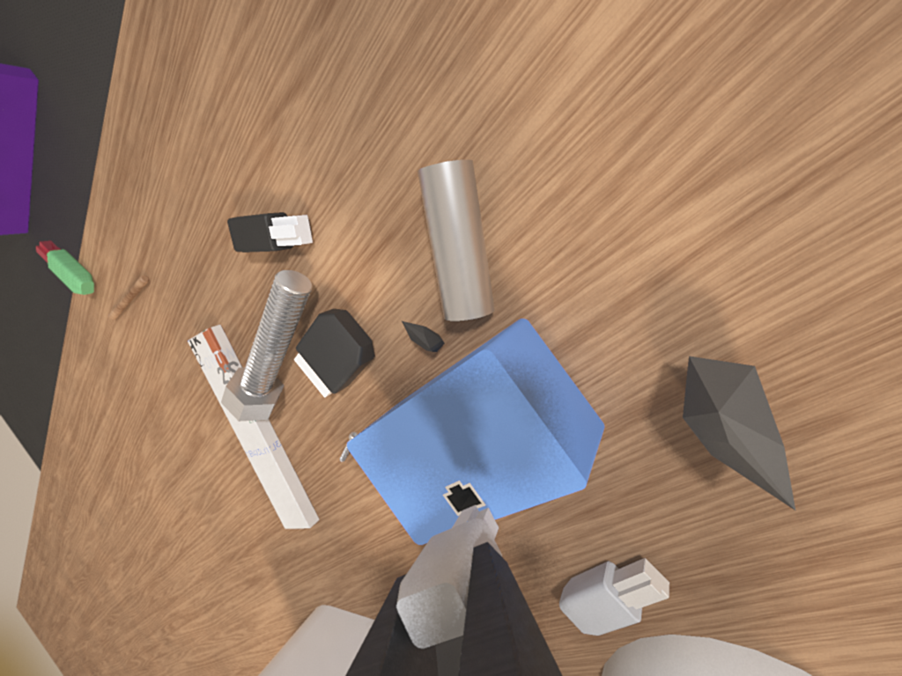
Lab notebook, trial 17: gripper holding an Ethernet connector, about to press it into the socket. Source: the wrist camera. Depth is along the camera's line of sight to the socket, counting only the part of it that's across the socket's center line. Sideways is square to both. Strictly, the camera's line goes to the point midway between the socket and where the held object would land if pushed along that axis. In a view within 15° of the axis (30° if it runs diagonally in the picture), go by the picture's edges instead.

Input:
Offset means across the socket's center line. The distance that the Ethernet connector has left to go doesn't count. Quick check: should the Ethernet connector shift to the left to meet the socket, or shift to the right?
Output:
It should shift to the left.
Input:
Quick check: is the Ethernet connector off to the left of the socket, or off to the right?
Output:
It's off to the right.
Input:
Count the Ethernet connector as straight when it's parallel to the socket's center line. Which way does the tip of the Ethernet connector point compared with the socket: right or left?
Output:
Left
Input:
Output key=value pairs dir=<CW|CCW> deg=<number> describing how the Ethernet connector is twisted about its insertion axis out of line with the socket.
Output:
dir=CW deg=6
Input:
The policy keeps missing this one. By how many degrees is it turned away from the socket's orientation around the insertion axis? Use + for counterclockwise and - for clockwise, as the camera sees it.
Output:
-6°
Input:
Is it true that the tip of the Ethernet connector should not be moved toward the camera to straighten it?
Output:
No
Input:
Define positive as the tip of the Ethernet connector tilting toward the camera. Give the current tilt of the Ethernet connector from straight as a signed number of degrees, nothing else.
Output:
-21
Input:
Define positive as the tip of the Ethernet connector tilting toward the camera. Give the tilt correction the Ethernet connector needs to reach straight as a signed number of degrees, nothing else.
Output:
21
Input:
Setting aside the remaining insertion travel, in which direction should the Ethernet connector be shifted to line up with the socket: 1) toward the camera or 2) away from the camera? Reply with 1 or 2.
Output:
2
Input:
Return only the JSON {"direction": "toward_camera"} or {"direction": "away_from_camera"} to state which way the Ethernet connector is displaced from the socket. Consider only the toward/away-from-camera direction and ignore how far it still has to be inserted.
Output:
{"direction": "toward_camera"}
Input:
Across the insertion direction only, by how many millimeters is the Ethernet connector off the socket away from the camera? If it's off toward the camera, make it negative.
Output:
-8.1 mm
